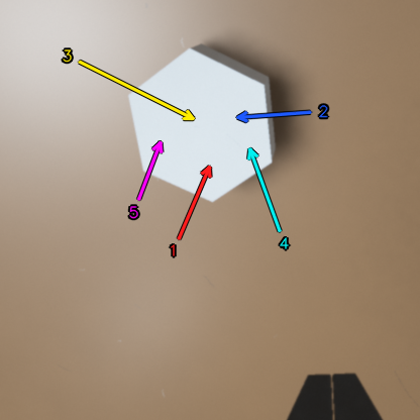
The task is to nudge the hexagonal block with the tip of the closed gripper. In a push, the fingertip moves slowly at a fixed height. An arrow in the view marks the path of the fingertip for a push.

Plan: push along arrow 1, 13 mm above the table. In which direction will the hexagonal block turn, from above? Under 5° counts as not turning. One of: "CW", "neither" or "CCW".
CCW
